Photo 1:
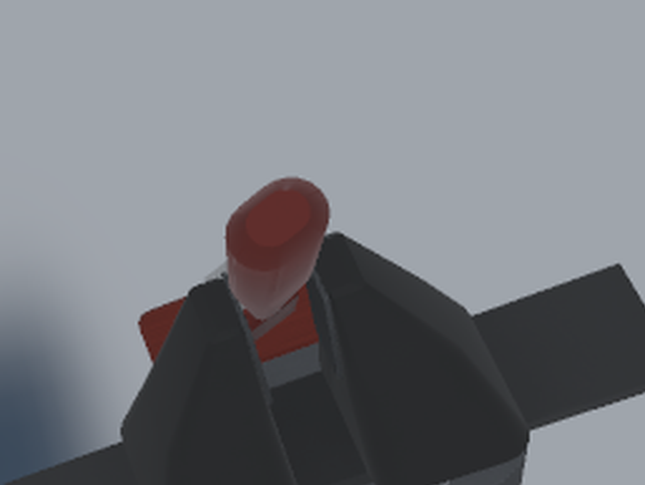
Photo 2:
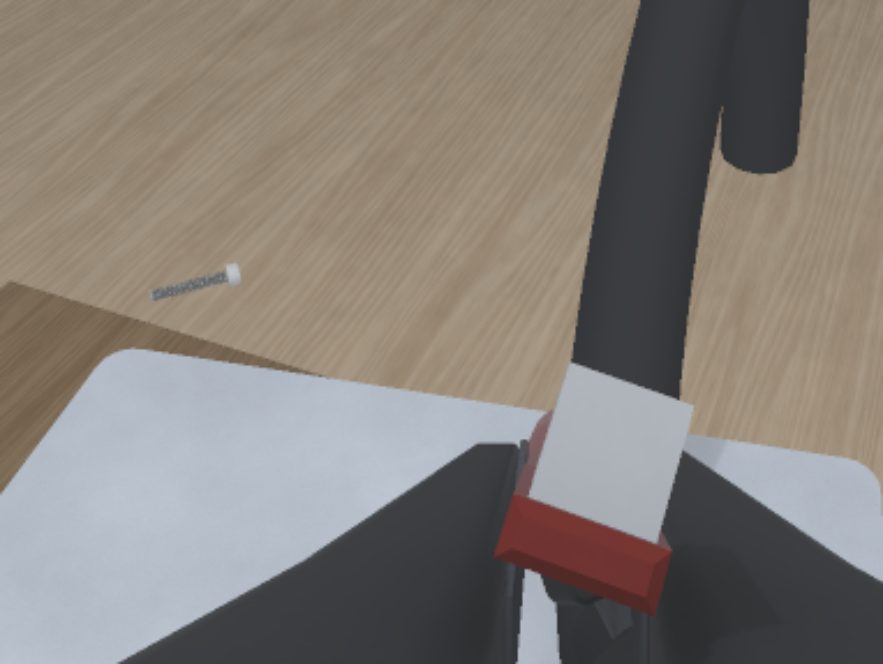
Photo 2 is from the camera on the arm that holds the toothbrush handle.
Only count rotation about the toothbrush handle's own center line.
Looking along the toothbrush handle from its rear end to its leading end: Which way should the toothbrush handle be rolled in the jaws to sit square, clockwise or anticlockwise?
anticlockwise
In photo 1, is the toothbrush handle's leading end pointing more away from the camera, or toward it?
toward
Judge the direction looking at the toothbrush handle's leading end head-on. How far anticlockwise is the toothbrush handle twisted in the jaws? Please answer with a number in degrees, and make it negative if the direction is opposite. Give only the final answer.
18
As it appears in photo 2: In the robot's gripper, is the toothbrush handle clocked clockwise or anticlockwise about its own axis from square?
clockwise
